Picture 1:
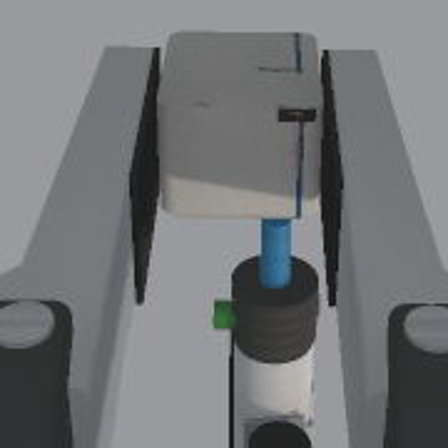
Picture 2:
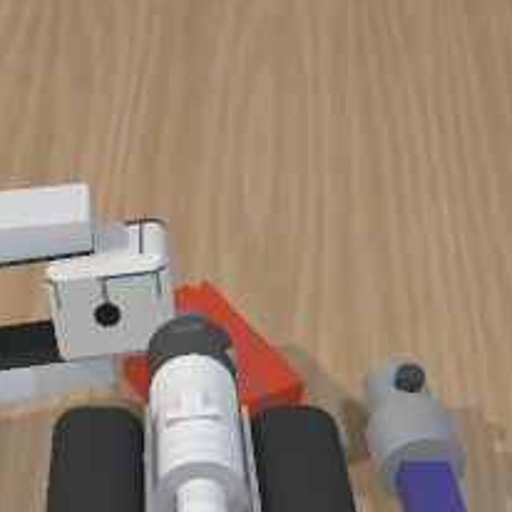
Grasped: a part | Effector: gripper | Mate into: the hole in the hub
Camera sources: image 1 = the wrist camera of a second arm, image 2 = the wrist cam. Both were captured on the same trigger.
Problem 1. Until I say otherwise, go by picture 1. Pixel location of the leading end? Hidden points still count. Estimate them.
(276, 219)

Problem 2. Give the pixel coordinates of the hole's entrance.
(240, 184)

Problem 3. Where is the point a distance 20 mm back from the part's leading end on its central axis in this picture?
(273, 329)

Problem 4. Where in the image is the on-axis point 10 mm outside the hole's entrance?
(240, 250)

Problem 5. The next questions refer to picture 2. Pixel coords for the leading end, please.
(187, 320)

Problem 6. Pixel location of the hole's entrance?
(107, 315)

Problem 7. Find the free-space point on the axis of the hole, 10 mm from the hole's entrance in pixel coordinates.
(106, 344)

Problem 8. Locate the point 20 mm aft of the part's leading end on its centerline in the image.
(192, 386)

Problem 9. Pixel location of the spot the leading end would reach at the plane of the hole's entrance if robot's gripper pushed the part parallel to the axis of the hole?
(184, 279)

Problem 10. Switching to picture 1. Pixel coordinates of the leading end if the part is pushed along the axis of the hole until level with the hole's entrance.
(278, 131)

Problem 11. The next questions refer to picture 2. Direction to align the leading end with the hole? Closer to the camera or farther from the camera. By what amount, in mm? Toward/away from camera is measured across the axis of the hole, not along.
6.4 mm farther

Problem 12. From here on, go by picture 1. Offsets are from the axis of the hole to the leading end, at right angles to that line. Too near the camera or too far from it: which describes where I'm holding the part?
Too far from it.
